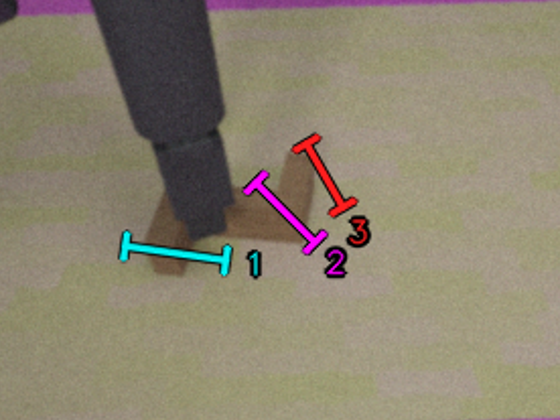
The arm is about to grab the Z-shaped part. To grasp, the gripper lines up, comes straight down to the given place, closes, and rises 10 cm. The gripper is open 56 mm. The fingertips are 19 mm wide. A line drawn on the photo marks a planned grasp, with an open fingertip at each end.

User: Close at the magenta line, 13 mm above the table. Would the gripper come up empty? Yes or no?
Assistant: No
